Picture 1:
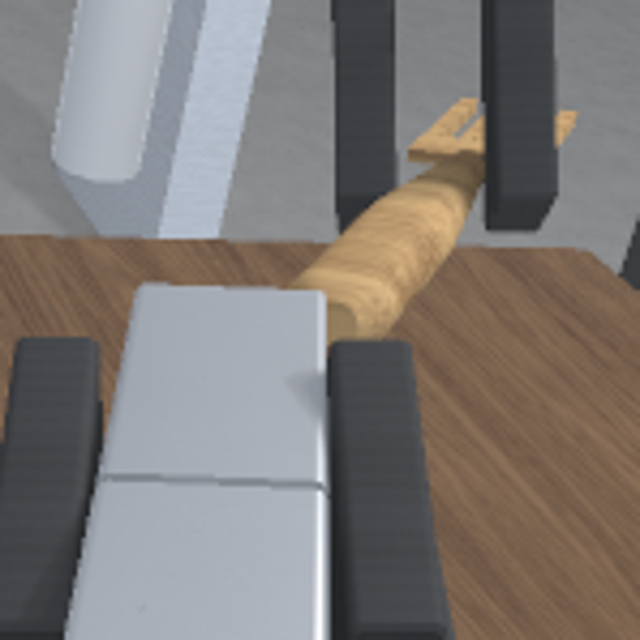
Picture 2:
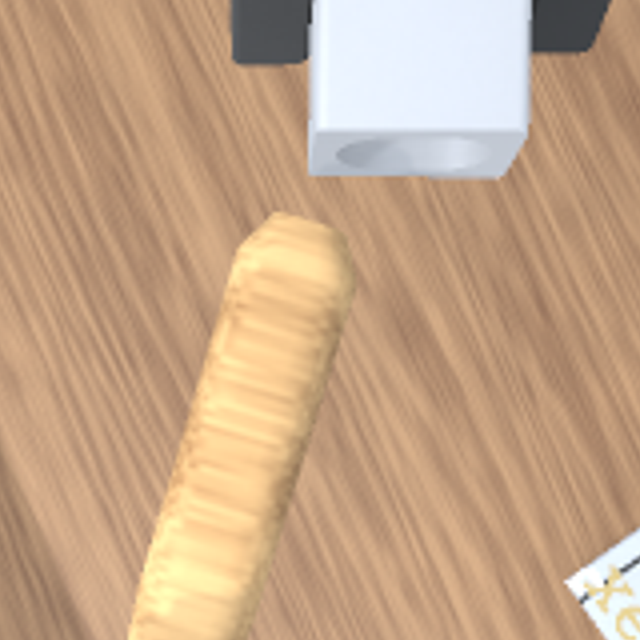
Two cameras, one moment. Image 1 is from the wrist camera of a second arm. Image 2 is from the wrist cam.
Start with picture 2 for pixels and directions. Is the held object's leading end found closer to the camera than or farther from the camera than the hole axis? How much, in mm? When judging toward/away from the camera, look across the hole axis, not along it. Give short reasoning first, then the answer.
Picture 2: leading end at (310, 223), hole at (413, 154)
Picture 1: leading end at (325, 323), hole at (229, 357)
Let g be the gap along the axis, d the offset away from picture 2's camera, and s the offset to the right in picture 2
s ≈ -9.6 mm
In picture 2 it looks 6.0 mm out along the axis: 0.97 g + 0.26 d + 0.01 s = 6.0
In picture 1 it looks 4.5 mm out along the axis: 0.47 g - 0.88 d + 0.01 s = 4.5
Solving: g = 6.7 mm, d = -1.6 mm
=> Closer, 1.6 mm
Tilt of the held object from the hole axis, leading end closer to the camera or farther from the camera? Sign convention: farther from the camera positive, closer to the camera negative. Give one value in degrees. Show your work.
If it were straight, the held object would be seen about 77° from end-on
It's seen about 84° from end-on
Its tail end leans 84 - 77 = 7° farther from the camera, so its leading end points closer to the camera
=> -7
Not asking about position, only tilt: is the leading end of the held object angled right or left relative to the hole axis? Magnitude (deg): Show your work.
Leading end at (310, 223)
30 mm back along its center line: (218, 530)
If it were straight, that would be at (306, 545)
The difference has a component of 90.5 px left
At about 10.4 px/mm, that's 90.5 / 10.4 = 8.7 mm
Its tail end leans asin(8.7 / 30) = 17° that way, so its leading end points right
=> Right, 17°
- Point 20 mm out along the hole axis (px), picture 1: (238, 273)
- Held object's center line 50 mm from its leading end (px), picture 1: (431, 206)
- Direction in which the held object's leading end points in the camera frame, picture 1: [-0.30, 0.31, -0.90]
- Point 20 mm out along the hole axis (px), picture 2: (410, 369)
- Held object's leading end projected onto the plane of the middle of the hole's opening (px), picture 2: (311, 151)
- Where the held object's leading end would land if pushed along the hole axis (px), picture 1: (325, 353)
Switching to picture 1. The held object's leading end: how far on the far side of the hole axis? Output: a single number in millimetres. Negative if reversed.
-1.0
